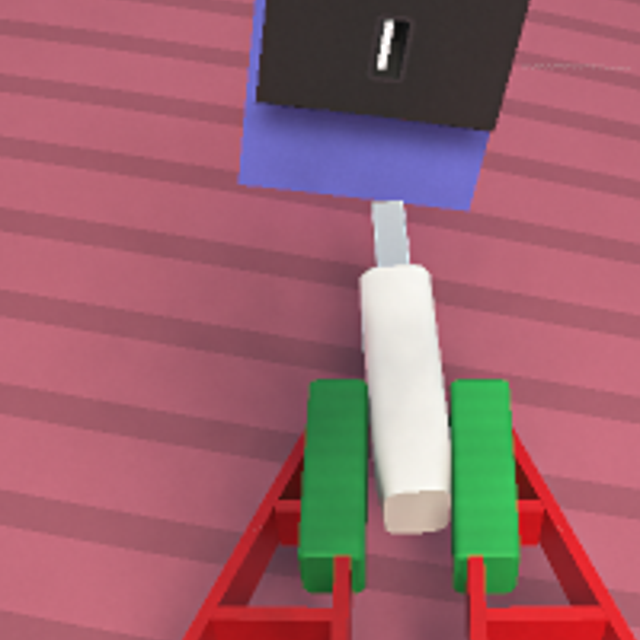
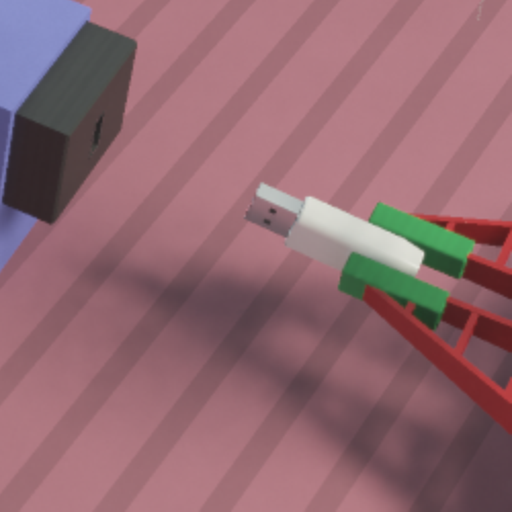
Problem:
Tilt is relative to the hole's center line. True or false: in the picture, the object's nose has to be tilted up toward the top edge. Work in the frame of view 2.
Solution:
False
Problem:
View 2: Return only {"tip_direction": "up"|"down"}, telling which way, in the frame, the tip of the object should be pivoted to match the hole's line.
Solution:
{"tip_direction": "down"}
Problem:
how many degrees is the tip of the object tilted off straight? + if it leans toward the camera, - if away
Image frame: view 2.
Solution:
+11°
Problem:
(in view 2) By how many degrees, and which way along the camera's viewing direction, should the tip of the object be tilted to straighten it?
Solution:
11° away from the camera
